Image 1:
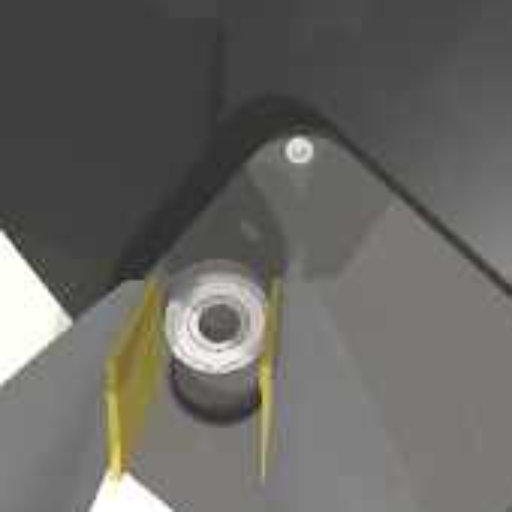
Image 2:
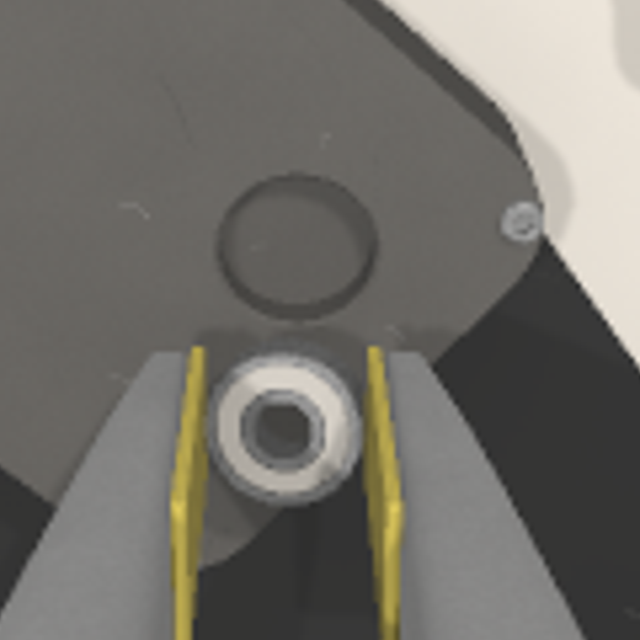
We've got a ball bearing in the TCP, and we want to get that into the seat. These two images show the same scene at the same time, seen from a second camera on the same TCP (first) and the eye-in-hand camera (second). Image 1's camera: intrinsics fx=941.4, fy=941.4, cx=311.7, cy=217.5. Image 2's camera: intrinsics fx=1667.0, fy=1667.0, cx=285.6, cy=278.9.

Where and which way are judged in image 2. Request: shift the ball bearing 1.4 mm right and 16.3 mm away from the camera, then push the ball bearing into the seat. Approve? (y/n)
No. That move goes the wrong way. Tilt the ball bearing's back end 9 degrees right and 9 degrees away from the camera, pivoting on its leading end. Shift the ball bearing 1.4 mm right and 16.3 mm toward the camera. Then slide it straight in.
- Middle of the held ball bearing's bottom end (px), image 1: (217, 309)
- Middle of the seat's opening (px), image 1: (219, 376)
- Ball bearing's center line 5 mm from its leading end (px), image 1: (218, 321)
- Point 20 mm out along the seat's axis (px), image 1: (207, 416)
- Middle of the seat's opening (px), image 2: (297, 252)
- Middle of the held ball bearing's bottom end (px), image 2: (290, 413)
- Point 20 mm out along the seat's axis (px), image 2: (299, 321)
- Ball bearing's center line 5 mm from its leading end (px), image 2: (284, 427)
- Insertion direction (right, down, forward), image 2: [-0.01, -0.40, 0.92]
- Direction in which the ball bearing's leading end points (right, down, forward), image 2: [0.16, -0.25, 0.95]
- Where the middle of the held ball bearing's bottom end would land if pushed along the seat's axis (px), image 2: (289, 371)
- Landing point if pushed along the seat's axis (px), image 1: (223, 293)
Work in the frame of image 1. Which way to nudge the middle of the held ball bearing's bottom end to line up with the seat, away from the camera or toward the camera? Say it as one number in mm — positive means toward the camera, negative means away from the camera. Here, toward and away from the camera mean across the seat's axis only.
-15.7
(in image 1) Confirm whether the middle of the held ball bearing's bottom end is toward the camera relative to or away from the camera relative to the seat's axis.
Toward
